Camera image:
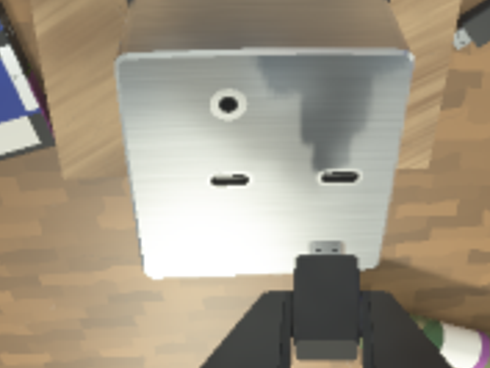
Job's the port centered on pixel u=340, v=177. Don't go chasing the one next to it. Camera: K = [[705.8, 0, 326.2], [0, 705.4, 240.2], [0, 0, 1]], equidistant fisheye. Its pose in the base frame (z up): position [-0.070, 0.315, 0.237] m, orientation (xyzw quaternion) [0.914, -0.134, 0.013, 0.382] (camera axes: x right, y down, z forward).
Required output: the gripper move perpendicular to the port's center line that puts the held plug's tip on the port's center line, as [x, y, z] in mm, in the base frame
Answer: [6.9, 9.9, 0.0]
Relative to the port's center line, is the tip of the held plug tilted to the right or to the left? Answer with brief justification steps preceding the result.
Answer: Tip at x=326, y=244
30 mm back along its center line: x=326, y=345
If it were straight, that would be at x=345, y=348
The difference has a component of 17.7 px to the left
At about 4.99 px/mm, that's 17.7 / 4.99 = 3.5 mm
Its back end leans asin(3.5 / 30) = 7° that way, so its tip points to the right
So: Right
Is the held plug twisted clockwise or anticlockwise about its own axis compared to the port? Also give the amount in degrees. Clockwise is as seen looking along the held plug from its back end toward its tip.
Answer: 4 degrees anticlockwise
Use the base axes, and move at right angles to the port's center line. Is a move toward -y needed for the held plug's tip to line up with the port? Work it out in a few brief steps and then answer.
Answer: Move to the right ≈ 6.0 mm, along [1.00, -0.09, 0.00]
Move further from the camera ≈ -10.4 mm, along [-0.09, -1.00, 0.00]
y: 6.0 × -0.09 + -10.4 × -1.0 = 9.9 mm
So: No
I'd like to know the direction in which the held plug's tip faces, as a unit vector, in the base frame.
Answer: [0.11, -0.07, -0.99]
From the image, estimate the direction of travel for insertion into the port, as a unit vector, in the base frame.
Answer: [0.00, 0.00, -1.00]
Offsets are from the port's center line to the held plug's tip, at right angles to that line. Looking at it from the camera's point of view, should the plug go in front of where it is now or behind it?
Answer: front
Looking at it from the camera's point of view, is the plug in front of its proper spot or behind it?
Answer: behind
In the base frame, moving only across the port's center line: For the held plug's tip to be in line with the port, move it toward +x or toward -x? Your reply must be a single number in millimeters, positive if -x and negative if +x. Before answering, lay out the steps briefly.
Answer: Move to the right ≈ 6.0 mm, along [1.00, -0.09, 0.00]
Move further from the camera ≈ -10.4 mm, along [-0.09, -1.00, 0.00]
x: 6.0 × 1.0 + -10.4 × -0.09 = 6.9 mm
So: -6.9
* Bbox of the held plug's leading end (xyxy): [308, 240, 344, 248]
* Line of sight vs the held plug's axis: 43 degrees
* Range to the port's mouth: 16.2 cm
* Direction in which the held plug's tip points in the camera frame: [0.00, -0.67, 0.74]
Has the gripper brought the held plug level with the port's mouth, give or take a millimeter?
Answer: No
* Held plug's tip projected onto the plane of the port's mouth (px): x=321, y=215
